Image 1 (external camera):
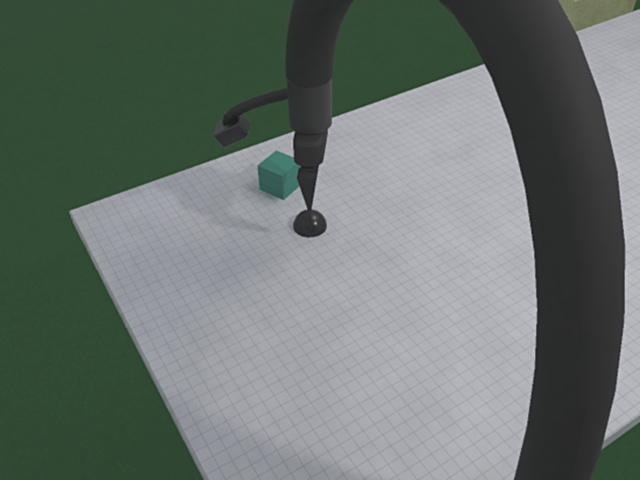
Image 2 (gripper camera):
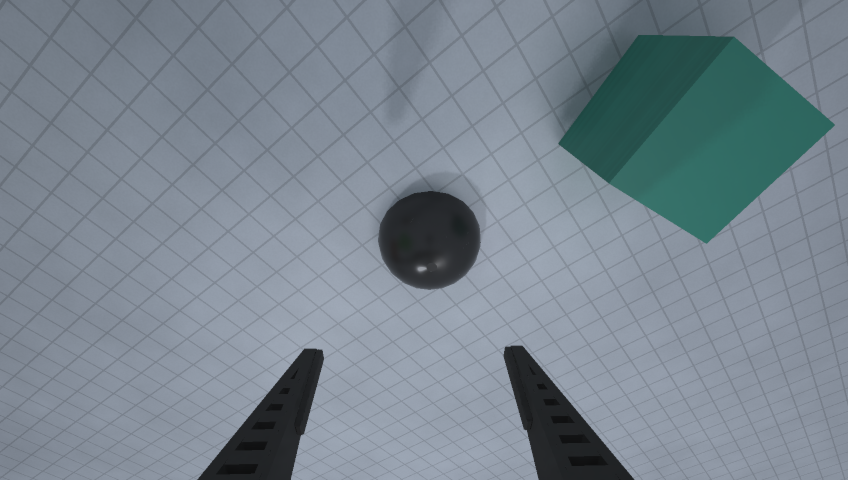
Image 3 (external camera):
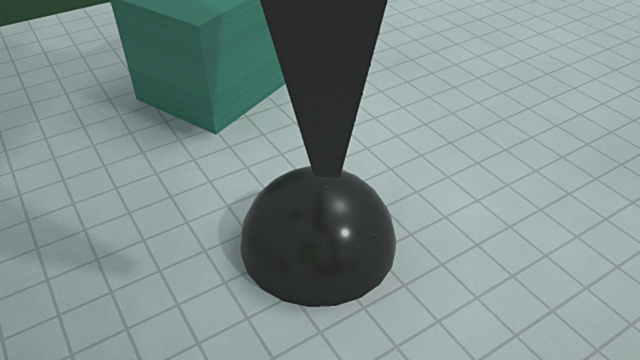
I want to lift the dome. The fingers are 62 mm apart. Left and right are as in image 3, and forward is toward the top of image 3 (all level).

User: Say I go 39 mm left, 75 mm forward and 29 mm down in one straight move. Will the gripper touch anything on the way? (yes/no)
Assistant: yes
